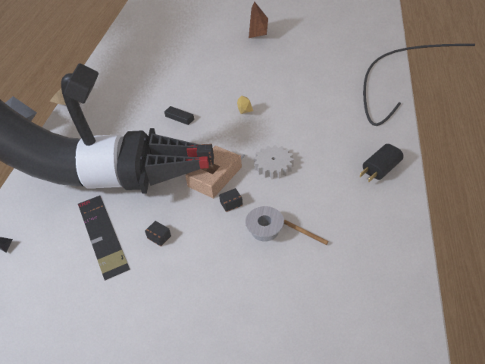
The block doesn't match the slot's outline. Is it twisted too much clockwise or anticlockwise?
anticlockwise
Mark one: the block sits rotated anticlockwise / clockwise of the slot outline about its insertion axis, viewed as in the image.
anticlockwise
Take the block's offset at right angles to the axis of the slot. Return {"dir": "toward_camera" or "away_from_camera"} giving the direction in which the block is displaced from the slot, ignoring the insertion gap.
{"dir": "away_from_camera"}
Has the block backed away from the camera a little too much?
Yes
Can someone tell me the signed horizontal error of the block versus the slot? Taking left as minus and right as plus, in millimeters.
-3.2 mm
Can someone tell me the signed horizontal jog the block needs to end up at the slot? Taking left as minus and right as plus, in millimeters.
+3.2 mm
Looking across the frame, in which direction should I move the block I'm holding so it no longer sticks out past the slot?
To the right.
